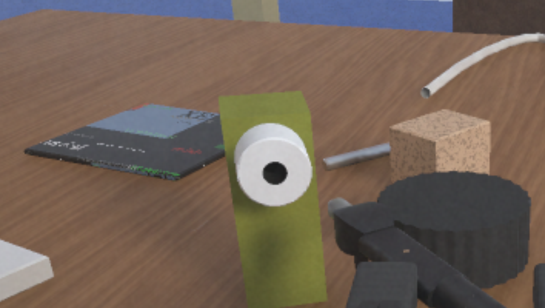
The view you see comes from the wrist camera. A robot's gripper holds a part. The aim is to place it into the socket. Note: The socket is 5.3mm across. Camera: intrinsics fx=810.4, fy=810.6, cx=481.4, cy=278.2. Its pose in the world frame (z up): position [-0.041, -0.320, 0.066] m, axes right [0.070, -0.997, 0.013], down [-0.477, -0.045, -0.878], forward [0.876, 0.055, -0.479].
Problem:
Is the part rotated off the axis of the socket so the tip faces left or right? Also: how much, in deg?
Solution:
17° left

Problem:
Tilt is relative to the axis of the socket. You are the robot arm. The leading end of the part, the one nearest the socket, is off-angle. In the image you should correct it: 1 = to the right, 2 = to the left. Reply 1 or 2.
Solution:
1

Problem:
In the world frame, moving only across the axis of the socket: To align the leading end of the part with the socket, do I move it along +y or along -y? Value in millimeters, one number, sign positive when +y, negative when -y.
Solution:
+9.4

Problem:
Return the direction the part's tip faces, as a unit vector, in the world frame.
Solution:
[0.77, 0.63, 0.01]

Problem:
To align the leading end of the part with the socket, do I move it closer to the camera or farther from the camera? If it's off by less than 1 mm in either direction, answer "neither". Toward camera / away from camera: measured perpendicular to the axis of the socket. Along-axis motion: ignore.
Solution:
closer

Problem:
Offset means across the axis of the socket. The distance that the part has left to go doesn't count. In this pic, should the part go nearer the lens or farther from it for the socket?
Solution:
Nearer

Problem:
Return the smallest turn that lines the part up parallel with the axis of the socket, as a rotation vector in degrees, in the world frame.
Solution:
[0, 1, -18]

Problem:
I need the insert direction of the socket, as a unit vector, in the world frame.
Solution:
[0.93, 0.37, 0.00]

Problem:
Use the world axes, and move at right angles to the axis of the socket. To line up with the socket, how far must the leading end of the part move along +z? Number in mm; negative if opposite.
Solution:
+3.0

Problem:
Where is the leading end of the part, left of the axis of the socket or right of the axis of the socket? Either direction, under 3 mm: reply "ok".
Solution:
right

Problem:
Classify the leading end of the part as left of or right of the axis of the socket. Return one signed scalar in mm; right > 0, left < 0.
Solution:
+9.3

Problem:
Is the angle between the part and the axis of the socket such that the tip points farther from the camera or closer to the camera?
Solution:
closer
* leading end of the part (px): (332, 204)
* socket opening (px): (275, 173)
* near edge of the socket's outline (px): (271, 162)
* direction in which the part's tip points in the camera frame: [-0.58, -0.41, 0.71]
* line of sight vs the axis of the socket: 21°
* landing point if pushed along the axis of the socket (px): (323, 181)
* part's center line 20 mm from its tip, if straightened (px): (348, 245)
